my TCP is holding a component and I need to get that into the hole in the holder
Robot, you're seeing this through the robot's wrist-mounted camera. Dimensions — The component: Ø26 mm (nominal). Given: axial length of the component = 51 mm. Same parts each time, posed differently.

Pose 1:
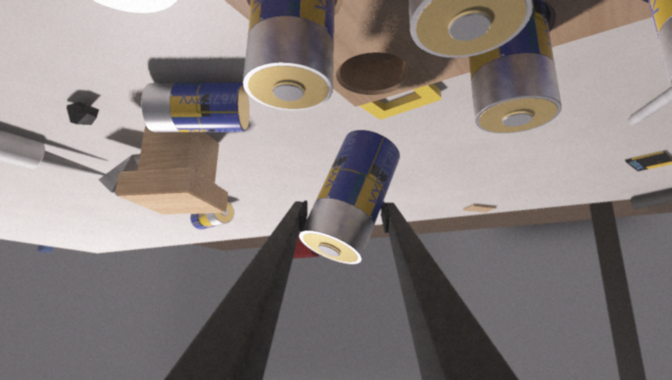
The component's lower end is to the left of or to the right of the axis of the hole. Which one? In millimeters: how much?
left, 0.9 mm
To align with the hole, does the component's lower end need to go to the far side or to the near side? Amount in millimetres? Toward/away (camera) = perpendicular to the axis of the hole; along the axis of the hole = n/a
near side, 18.7 mm

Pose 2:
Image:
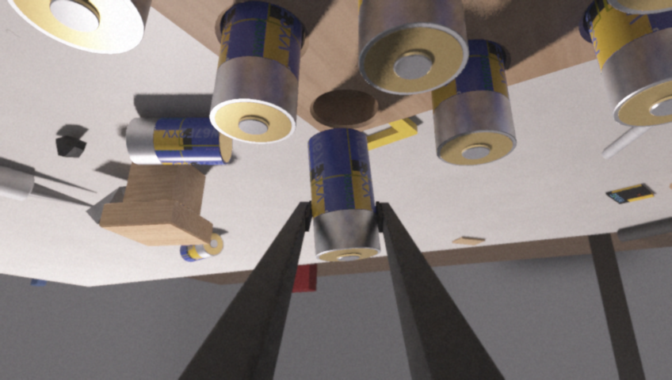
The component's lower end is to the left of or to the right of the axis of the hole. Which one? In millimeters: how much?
left, 3.5 mm
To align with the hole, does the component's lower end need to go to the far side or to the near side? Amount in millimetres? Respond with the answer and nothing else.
near side, 5.0 mm

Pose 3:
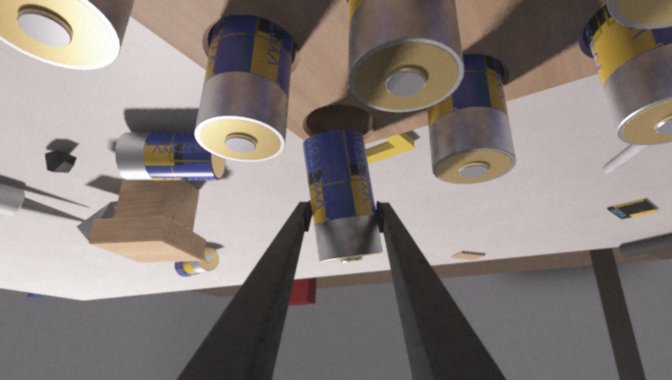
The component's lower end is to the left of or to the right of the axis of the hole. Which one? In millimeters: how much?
left, 2.7 mm
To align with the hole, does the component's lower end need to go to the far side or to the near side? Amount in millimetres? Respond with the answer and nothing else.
near side, 2.7 mm

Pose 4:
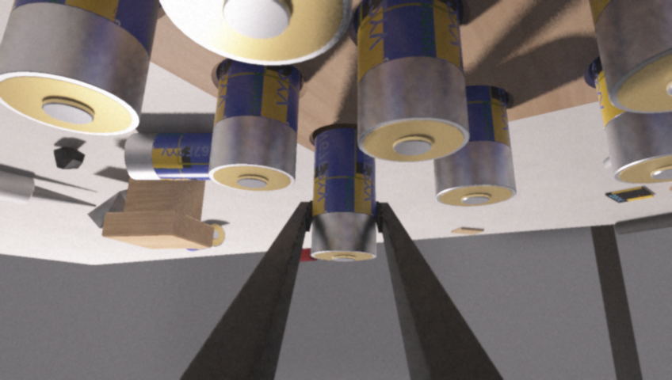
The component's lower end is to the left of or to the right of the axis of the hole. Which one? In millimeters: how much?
left, 0.1 mm
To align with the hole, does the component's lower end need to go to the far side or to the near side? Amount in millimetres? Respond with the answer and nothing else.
near side, 0.6 mm

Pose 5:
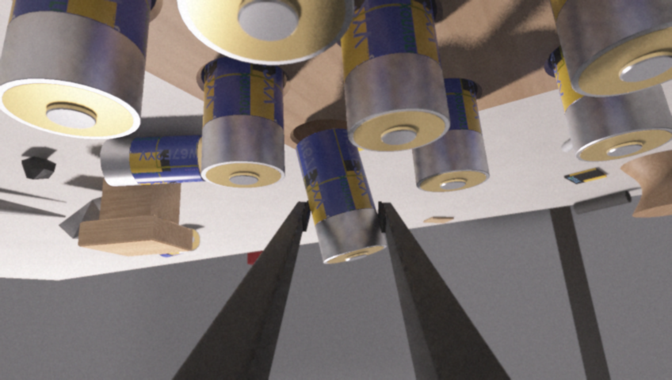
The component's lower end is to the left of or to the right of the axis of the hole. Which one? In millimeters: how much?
left, 0.3 mm
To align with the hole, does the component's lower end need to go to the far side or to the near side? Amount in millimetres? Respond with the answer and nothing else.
far side, 5.1 mm

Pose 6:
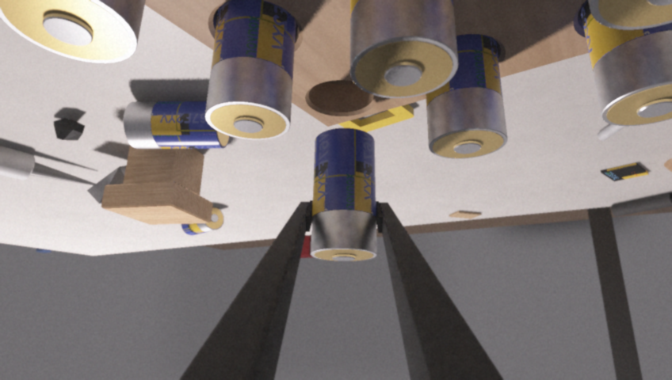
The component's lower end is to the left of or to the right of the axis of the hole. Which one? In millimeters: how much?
right, 1.8 mm
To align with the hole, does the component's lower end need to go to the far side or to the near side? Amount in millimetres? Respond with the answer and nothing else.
near side, 4.7 mm

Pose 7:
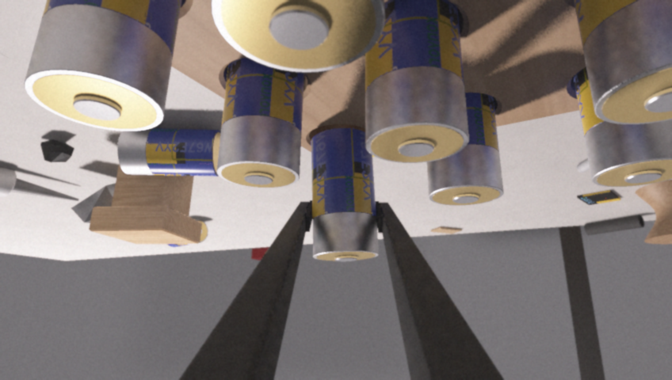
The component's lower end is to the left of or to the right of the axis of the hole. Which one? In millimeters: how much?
right, 0.2 mm
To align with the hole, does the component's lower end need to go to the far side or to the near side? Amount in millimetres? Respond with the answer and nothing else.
far side, 6.1 mm

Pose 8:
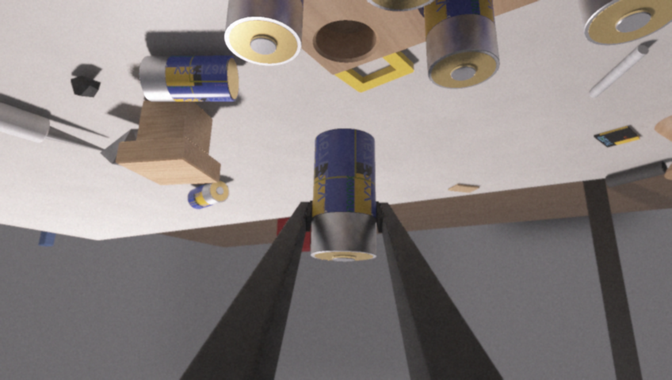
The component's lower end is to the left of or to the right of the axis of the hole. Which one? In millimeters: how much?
0.0 mm
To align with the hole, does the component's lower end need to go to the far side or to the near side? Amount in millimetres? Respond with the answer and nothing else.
0.0 mm
